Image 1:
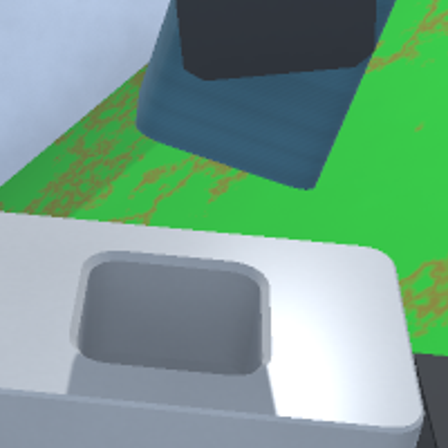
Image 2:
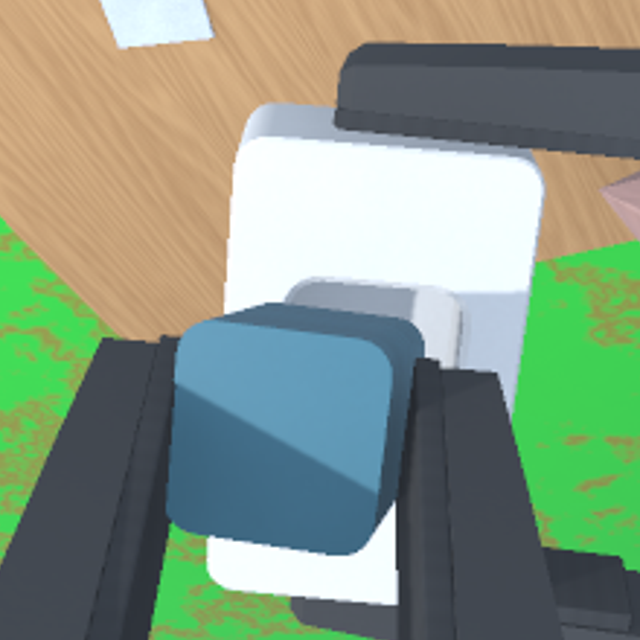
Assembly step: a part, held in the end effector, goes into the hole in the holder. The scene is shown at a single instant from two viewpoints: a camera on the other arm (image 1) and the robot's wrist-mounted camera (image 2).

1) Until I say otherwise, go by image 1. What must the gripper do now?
Tilt the part's tail end 14° left and 11° toward the camera, pivoting on its leading end. Shift the part 0.0030 m left and 0.0049 m toward the camera. Then guide it straight in.
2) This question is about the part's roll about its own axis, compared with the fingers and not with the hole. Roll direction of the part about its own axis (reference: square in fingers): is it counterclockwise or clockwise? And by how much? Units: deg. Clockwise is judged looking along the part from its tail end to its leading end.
1° clockwise
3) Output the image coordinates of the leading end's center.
(223, 136)
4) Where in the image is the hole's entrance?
(172, 308)
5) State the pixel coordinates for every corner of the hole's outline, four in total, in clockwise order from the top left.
(92, 251), (261, 268), (264, 373), (73, 354)
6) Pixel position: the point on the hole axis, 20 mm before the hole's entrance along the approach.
(192, 133)
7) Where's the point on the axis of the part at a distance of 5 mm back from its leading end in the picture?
(242, 88)
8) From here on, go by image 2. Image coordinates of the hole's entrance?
(370, 370)
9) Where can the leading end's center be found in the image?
(326, 401)
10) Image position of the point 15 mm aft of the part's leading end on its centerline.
(297, 422)
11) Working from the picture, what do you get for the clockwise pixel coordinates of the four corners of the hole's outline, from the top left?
(291, 280), (467, 296), (446, 456), (277, 441)
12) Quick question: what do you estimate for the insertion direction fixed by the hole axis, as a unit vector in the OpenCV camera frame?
[0.06, -0.38, 0.92]
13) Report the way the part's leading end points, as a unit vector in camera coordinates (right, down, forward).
[0.22, -0.13, 0.97]
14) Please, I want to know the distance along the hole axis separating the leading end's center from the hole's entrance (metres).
0.0176
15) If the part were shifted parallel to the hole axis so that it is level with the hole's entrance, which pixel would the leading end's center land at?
(328, 339)
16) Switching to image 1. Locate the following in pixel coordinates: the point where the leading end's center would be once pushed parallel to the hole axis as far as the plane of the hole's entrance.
(204, 285)
